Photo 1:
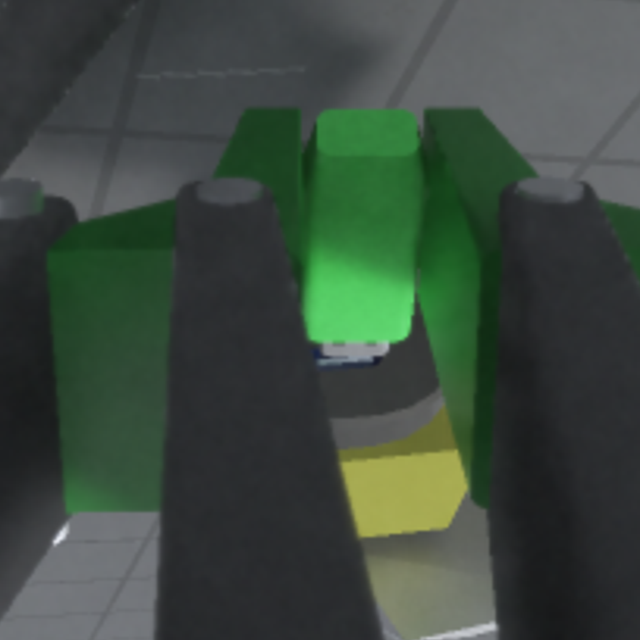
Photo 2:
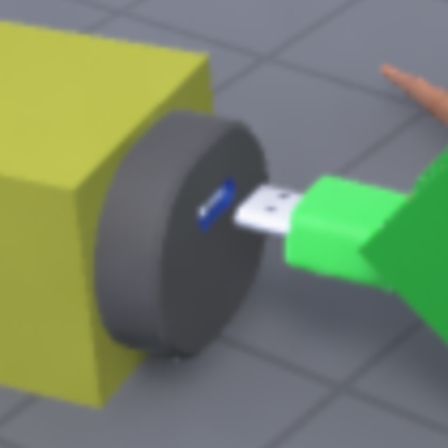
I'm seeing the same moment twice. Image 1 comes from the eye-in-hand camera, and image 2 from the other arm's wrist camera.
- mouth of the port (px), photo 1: (345, 356)
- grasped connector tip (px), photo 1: (353, 347)
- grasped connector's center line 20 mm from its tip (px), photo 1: (359, 251)
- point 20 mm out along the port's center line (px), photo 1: (361, 278)
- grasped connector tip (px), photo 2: (249, 205)
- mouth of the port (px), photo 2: (216, 204)
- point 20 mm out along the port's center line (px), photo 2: (373, 234)
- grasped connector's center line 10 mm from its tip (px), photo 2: (329, 225)
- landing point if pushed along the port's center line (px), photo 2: (214, 199)
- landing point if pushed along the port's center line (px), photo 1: (350, 363)

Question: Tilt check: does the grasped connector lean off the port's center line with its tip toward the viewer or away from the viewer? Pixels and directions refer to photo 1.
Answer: toward

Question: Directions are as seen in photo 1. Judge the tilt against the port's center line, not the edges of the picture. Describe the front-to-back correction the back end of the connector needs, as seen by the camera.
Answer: Leaning toward the camera

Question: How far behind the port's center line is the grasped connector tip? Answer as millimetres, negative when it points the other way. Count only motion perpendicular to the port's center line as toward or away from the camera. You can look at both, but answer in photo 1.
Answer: -0.8

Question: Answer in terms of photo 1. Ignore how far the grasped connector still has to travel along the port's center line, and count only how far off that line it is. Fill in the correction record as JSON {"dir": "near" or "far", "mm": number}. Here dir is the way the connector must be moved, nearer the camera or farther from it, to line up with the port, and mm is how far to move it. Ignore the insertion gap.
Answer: {"dir": "far", "mm": 0.8}

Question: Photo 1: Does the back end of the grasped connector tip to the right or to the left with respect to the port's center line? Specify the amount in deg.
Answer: 4° left

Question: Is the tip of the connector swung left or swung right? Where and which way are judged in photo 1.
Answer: It's swung right.

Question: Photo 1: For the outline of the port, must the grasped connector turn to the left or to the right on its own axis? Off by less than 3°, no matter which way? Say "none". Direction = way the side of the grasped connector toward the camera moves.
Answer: right

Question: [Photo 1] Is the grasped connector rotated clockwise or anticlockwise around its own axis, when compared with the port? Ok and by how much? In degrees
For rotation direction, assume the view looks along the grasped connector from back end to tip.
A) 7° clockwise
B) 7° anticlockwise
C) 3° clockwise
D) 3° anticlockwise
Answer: A
